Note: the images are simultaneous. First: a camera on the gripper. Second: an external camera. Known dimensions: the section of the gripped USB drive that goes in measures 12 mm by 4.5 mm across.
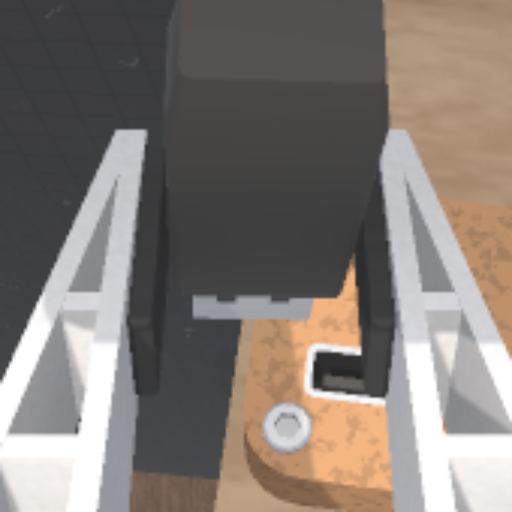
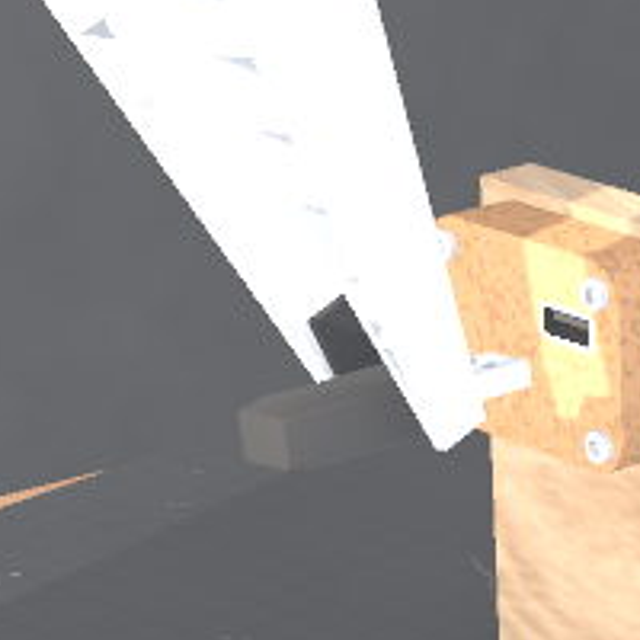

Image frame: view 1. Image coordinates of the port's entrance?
[364, 375]

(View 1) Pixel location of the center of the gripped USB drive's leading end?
[250, 299]

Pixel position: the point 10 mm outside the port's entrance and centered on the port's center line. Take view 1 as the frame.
[371, 348]

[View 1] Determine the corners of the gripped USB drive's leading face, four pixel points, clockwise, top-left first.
[193, 278], [308, 280], [309, 321], [192, 319]

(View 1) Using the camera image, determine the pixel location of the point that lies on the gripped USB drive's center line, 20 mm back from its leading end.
[260, 213]

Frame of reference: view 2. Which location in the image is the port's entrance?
[567, 326]

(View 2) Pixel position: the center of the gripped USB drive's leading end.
[510, 368]

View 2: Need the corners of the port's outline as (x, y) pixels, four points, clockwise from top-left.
[543, 305], [590, 320], [591, 349], [544, 333]

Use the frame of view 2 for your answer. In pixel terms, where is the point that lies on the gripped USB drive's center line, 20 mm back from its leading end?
[410, 397]

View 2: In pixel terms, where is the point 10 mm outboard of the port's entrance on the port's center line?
[522, 339]

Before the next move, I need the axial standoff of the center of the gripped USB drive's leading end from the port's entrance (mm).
23.3 mm

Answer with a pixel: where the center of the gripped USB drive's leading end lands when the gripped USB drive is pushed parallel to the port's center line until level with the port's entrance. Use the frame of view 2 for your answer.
[617, 338]

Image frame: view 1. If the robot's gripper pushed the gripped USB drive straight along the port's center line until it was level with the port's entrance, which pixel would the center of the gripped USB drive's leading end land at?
[252, 370]

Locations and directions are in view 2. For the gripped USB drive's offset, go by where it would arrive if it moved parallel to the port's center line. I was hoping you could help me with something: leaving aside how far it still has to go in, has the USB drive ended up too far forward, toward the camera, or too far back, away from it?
forward

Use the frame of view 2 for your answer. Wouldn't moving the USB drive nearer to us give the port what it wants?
No

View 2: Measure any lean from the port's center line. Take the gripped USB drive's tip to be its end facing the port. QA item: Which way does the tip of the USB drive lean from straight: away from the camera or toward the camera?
The tip leans 3° toward the camera.

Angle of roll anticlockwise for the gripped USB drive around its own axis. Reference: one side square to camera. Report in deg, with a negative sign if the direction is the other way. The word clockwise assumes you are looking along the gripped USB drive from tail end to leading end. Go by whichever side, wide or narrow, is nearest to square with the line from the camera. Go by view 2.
-15

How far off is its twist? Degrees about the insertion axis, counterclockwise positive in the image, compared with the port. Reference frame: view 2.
+7

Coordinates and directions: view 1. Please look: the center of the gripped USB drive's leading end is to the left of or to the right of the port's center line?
left
